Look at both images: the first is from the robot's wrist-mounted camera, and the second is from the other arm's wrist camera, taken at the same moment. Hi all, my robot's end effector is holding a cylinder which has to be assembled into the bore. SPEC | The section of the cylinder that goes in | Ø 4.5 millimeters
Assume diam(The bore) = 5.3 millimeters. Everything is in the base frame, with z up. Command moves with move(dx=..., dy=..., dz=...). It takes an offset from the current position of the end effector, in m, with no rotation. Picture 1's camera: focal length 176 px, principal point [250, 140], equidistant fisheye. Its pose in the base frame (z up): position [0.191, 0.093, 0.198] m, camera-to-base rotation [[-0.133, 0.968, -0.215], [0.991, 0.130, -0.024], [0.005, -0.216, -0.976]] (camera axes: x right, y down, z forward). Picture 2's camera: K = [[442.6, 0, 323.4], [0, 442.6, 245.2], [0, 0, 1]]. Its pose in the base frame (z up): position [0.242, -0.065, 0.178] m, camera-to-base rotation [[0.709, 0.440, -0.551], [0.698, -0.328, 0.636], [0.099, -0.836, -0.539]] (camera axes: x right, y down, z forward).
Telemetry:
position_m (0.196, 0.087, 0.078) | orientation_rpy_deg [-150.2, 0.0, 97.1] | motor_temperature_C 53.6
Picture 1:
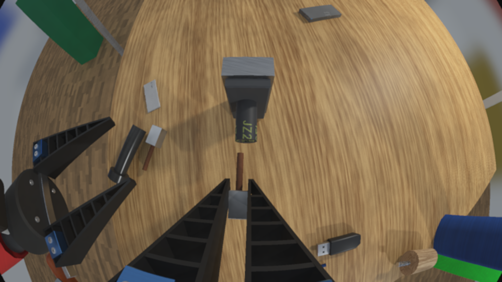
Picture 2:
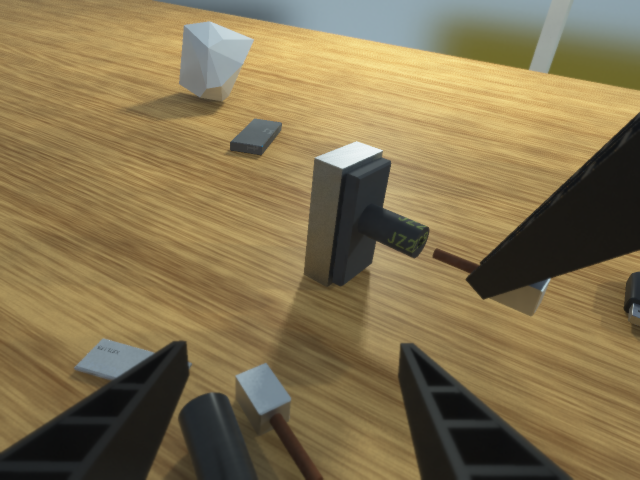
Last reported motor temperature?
53.6 C

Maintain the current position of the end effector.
move(dx=0.000, dy=0.000, dz=0.000)
